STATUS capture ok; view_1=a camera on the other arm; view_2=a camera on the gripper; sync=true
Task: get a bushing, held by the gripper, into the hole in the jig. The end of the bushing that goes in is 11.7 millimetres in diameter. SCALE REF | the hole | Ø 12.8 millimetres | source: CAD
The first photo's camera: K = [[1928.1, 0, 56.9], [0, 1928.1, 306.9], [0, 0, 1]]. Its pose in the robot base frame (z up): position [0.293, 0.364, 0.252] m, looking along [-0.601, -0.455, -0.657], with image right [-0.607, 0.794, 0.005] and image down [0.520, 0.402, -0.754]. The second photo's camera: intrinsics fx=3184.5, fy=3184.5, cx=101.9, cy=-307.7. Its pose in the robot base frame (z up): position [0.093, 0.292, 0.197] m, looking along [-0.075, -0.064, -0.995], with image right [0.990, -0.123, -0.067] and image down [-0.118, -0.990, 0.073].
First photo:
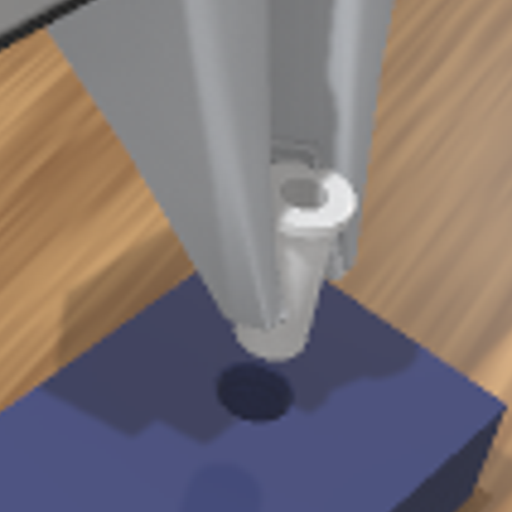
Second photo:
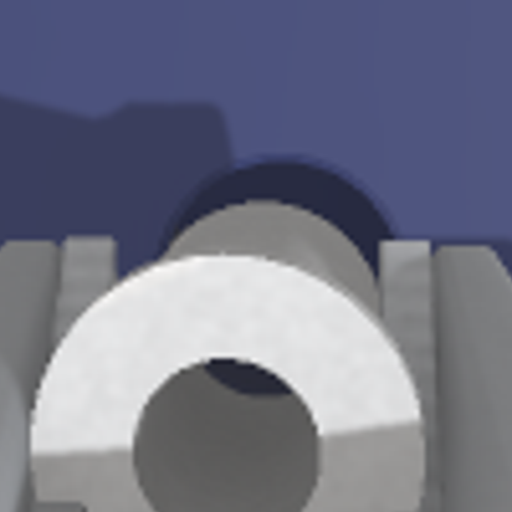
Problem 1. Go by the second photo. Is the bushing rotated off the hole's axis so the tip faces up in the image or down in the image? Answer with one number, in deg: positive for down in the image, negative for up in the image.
-2
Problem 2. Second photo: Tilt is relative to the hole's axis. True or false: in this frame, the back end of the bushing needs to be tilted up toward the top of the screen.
True
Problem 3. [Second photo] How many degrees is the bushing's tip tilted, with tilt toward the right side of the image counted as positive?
2°
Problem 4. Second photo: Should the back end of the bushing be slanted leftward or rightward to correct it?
It should be slanted rightward.
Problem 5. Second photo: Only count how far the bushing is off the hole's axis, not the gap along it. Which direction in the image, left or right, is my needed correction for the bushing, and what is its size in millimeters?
Right, 0.7 mm
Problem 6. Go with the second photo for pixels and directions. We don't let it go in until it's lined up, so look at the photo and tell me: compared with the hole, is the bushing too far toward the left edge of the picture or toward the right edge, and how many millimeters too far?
Toward the left edge, 0.7 mm
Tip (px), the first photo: (270, 334)
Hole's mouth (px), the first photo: (254, 391)
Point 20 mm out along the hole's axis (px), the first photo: (275, 309)
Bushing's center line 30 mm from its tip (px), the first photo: (304, 193)
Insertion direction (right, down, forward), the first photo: [-0.10, 0.69, 0.72]
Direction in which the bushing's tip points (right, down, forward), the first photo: [-0.09, 0.72, 0.68]
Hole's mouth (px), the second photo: (282, 282)
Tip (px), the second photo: (263, 321)
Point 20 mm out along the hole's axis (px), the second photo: (276, 338)
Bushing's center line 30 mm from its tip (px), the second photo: (226, 453)
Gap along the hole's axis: 13.5 mm
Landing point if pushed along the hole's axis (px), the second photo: (268, 284)
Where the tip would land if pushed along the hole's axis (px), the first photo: (256, 388)
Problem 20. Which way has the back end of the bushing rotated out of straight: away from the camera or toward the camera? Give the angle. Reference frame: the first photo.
Away from the camera, 2°
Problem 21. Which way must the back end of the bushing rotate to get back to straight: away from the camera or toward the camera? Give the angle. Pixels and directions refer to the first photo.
Toward the camera, 2°
